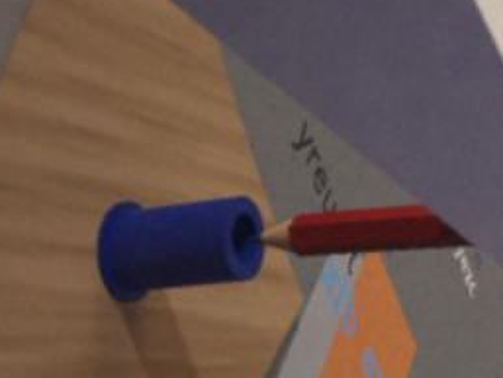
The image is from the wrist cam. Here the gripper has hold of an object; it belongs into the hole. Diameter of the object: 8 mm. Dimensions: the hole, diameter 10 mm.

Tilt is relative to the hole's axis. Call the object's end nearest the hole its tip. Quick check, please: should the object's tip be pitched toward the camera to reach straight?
Yes
